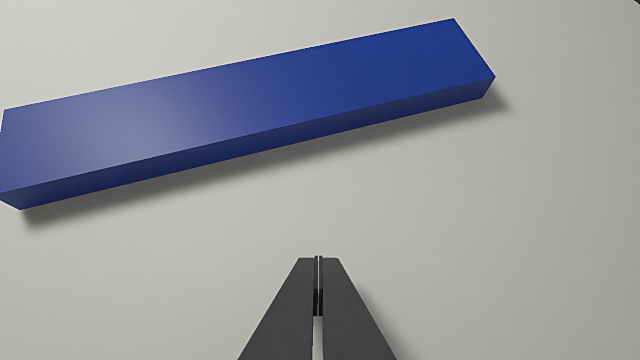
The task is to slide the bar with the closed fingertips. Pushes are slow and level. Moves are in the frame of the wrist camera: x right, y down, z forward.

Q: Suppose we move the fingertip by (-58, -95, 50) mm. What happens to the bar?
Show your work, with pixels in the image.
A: The push goes from (318, 268) to (198, 44).
In the image, it goes mostly up.
The center of mass is at (261, 103).
The push's line passes left of the center of mass.
Pushing up, left of the center of mass, turns it clockwise.
Answer: It slides, and turns clockwise by about 35° (seen from above).

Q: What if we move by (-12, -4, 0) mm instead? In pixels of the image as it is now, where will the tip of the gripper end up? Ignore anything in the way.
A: (283, 255)
